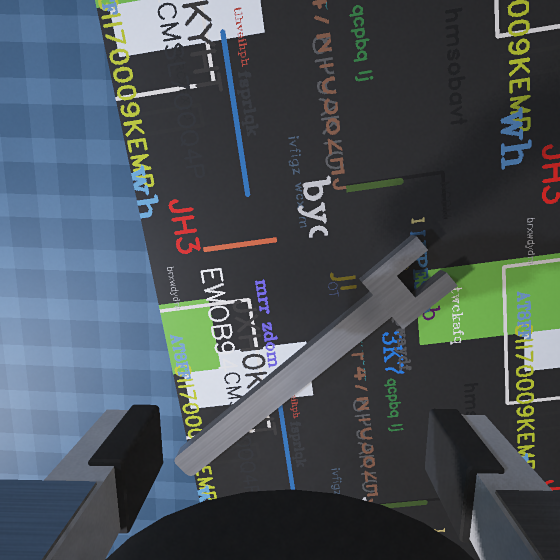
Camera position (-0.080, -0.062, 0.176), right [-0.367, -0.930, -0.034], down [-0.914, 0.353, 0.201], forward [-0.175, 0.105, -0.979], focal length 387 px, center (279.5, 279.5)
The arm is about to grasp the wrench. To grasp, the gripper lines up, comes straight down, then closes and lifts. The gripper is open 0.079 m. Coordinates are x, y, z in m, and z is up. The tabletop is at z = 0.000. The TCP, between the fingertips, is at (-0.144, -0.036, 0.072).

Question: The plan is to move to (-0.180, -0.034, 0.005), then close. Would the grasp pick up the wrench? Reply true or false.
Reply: false

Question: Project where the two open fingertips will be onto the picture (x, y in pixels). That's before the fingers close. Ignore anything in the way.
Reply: (233, 417) and (396, 419)

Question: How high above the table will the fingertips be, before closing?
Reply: 0.005 m
